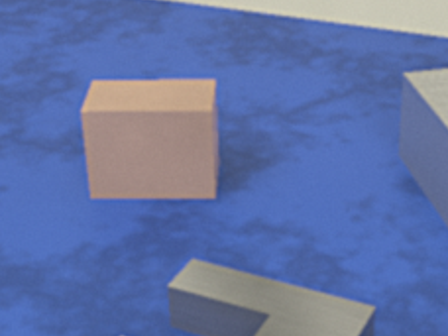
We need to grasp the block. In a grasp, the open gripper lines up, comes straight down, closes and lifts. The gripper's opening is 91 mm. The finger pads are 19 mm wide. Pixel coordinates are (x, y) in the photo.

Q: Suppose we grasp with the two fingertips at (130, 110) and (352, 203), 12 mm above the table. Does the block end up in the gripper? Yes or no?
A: No
